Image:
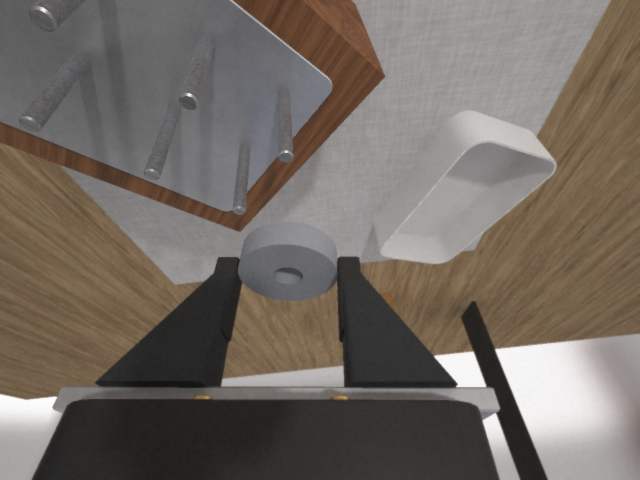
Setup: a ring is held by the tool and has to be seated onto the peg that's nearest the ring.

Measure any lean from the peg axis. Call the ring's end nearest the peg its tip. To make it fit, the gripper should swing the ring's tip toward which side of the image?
Left
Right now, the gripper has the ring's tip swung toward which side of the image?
Right
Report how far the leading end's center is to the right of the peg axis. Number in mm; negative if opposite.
+0.7
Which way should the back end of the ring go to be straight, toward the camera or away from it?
Away from the camera, by 4°.
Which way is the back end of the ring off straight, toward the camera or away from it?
Toward the camera, by 4°.
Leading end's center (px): (290, 253)
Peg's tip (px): (285, 157)
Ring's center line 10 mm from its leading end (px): (288, 274)
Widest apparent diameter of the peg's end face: 12 px
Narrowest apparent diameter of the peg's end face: 9 px
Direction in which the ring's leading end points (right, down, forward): [0.01, -0.76, 0.65]
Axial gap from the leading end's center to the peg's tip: 57.9 mm
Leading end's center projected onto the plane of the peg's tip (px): (287, 157)
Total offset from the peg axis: 0.7 mm
